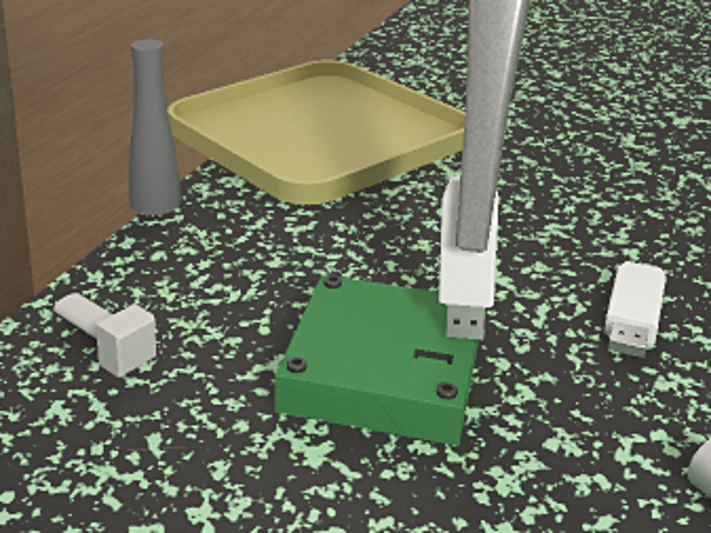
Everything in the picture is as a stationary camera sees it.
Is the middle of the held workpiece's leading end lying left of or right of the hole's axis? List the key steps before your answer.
Bottom at (465, 336), hole at (433, 356)
Gap along the axis ≈ 2.0 mm
Pushed straight in, it lands at (464, 341)
Its miss has a component of 30.1 px right
Scale that way ≈ 3.14 px/mm
Offset = 30.1 / 3.14 = 9.6 mm
Answer: right
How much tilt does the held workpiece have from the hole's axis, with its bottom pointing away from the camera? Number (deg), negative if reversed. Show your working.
Bottom at (465, 336)
20 mm back along its center line: (467, 277)
If it were straight, that would be at (469, 284)
The difference has a component of 8.3 px farther from the camera
At about 1.67 px/mm, that's 8.3 / 1.67 = 5.0 mm
Its back end leans asin(5.0 / 20) = 14° that way, so its bottom points closer to the camera
Answer: -14
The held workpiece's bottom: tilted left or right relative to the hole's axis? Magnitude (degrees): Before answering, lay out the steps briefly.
Bottom at (465, 336)
20 mm back along its center line: (467, 277)
If it were straight, that would be at (469, 284)
The difference has a component of 2.7 px left
At about 3.17 px/mm, that's 2.7 / 3.17 = 0.9 mm
Its back end leans asin(0.9 / 20) = 3° that way, so its bottom points right
Answer: 3 deg right
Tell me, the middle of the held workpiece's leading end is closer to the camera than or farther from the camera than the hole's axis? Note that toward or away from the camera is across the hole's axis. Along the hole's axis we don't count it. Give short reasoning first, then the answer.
Bottom at (465, 336), hole at (433, 356)
Gap along the axis ≈ 2.0 mm
Pushed straight in, it lands at (464, 341)
Its miss has a component of 18.3 px farther from the camera
Scale that way ≈ 1.83 px/mm
Offset = 18.3 / 1.83 = 10.0 mm
Answer: farther
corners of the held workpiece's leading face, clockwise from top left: (447, 332), (484, 335), (483, 340), (445, 337)
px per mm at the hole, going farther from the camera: 1.9
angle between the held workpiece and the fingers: 8 deg
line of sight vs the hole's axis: 54 deg
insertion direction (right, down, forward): [-0.01, 0.91, 0.41]
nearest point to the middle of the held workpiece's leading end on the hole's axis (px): (433, 351)
